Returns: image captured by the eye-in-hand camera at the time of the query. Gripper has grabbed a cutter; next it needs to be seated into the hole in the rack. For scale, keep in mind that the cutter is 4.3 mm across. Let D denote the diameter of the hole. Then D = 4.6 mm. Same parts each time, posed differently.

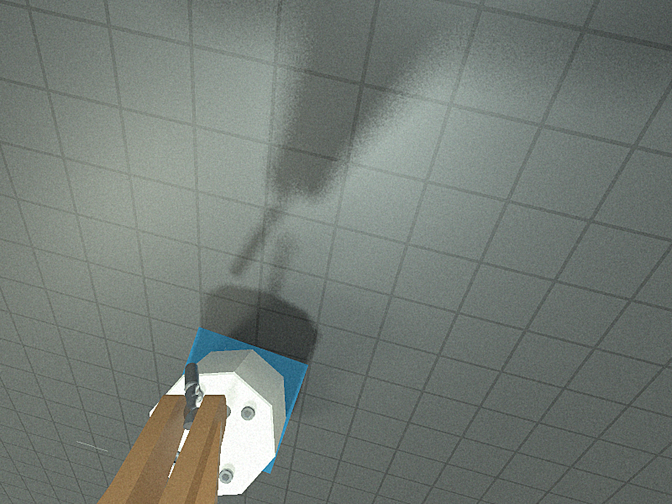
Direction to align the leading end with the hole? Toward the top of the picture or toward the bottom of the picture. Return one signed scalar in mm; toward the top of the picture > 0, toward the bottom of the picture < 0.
-14.7
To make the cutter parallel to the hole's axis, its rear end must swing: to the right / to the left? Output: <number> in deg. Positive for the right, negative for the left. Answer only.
-16

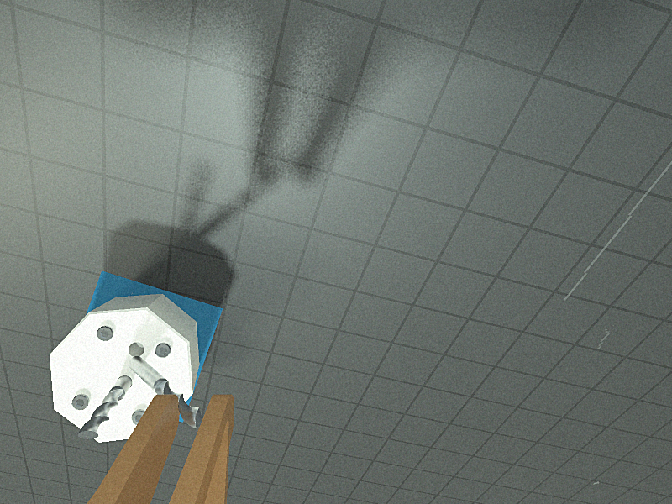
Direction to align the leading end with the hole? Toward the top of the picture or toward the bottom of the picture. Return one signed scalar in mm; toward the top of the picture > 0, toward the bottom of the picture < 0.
3.7
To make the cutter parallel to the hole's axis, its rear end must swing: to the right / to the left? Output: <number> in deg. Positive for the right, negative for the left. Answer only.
-25

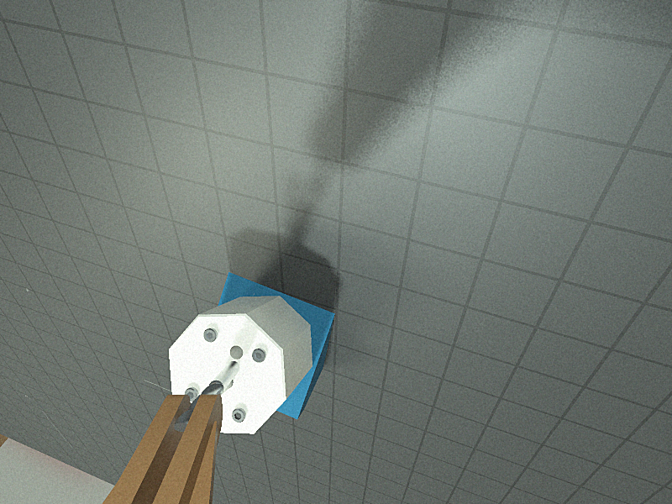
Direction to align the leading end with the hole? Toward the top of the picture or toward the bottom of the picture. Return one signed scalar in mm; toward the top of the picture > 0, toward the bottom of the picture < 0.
4.0
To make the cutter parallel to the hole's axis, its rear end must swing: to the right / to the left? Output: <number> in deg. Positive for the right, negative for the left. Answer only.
-11

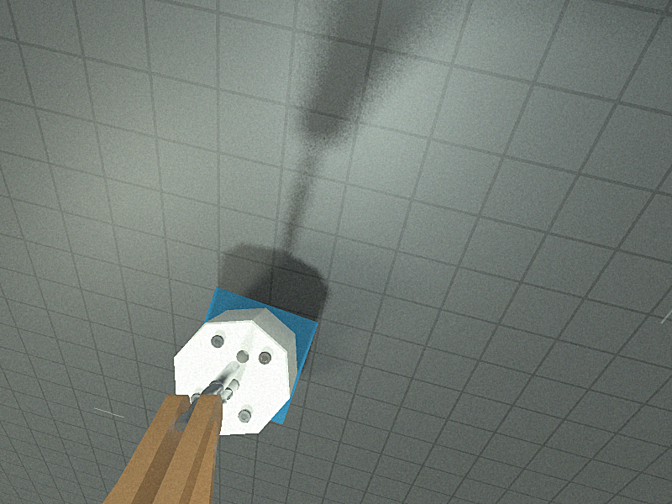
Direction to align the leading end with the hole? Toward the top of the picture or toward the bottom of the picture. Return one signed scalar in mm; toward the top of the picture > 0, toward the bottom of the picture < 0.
0.0
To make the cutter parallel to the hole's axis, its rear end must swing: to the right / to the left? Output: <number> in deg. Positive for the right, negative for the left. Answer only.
0
